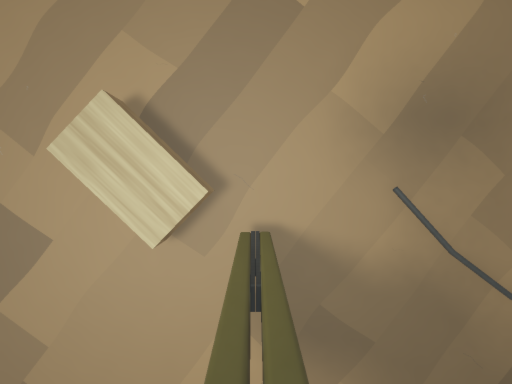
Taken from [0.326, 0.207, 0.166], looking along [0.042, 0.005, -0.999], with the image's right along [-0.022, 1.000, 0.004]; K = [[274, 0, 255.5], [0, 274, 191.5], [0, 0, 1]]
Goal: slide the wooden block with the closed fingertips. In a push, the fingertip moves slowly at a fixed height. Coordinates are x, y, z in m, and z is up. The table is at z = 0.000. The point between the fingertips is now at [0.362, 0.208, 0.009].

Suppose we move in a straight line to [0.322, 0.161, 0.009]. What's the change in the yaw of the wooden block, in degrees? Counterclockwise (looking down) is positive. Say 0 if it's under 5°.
17

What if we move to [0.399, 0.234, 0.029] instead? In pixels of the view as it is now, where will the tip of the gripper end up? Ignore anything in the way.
[304, 323]

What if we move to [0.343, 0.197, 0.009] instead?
[235, 209]
